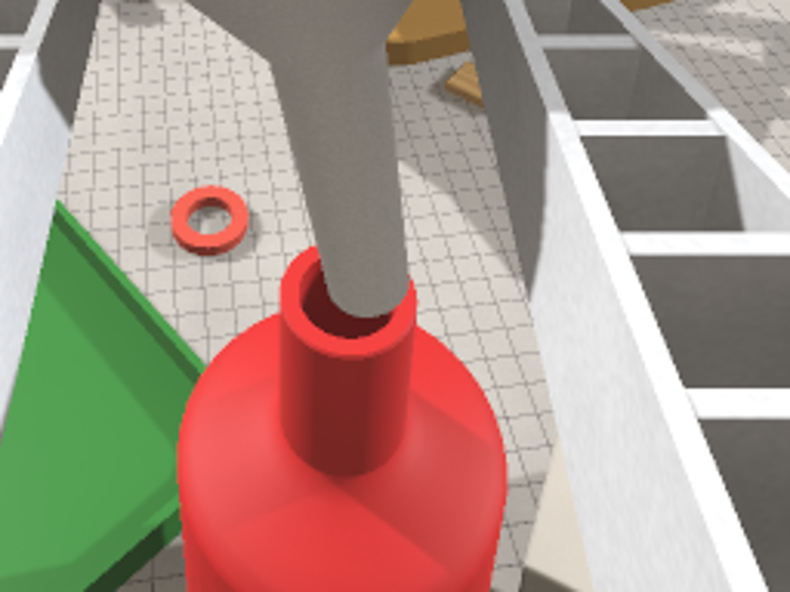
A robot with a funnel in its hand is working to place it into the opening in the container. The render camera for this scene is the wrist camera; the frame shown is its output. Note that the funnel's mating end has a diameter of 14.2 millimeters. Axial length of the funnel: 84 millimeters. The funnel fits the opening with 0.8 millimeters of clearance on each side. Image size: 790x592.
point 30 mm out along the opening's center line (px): (354, 155)
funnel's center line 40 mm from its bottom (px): (327, 53)
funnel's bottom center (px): (368, 280)
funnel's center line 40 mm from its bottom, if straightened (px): (382, 51)
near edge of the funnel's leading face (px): (366, 317)
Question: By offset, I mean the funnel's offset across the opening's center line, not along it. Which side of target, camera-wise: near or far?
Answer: Near.
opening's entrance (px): (348, 293)
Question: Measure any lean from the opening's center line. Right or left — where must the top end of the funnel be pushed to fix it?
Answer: It must be pushed to the right.
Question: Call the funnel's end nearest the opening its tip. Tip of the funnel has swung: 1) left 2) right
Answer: 2
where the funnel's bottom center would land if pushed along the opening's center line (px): (362, 378)
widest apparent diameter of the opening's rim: 100 px
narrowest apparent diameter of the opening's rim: 85 px
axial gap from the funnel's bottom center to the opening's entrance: 21.2 mm
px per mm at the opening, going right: 6.3
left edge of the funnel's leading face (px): (327, 281)
